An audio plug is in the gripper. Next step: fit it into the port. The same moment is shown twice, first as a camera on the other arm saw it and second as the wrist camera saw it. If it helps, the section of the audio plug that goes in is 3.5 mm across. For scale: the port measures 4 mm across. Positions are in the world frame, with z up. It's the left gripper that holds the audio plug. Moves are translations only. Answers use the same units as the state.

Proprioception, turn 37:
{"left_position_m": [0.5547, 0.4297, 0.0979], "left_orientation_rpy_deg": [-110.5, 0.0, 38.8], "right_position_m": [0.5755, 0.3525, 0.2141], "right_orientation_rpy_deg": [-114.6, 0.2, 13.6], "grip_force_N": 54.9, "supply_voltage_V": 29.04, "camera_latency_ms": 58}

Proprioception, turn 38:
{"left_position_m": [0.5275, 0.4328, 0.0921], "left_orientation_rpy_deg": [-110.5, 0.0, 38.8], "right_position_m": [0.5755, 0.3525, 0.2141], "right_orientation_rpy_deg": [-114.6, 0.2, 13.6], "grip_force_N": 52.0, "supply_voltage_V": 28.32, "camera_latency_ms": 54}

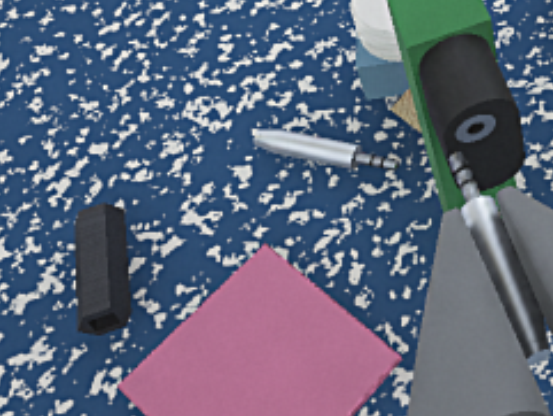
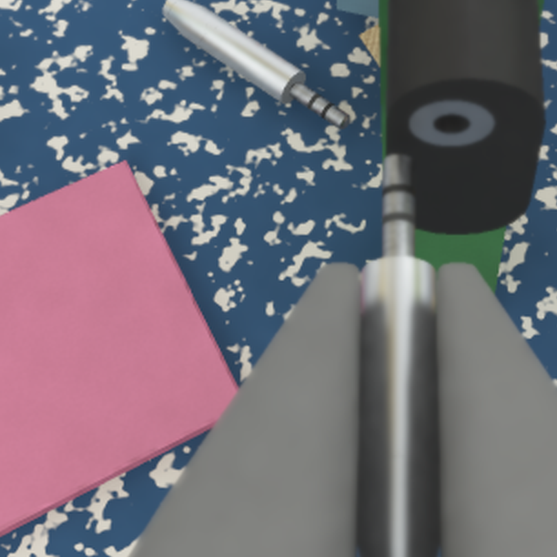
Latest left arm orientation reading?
[-110.5, 0.0, 38.8]
